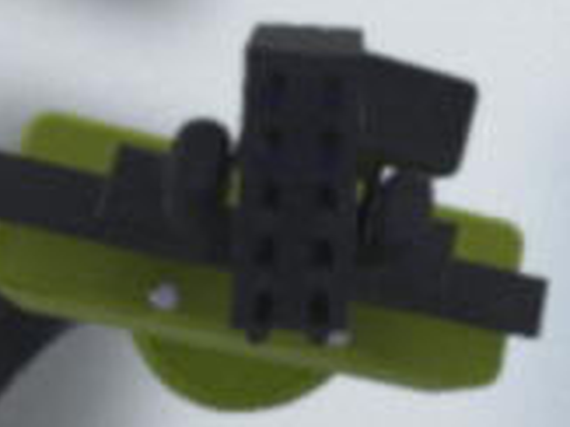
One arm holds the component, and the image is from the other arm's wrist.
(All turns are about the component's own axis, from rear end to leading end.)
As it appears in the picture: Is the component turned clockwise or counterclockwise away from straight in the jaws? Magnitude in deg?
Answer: Counterclockwise, 11.9°
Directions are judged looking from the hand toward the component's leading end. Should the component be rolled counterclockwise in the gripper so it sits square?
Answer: Yes
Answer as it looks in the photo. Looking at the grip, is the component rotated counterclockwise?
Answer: Yes
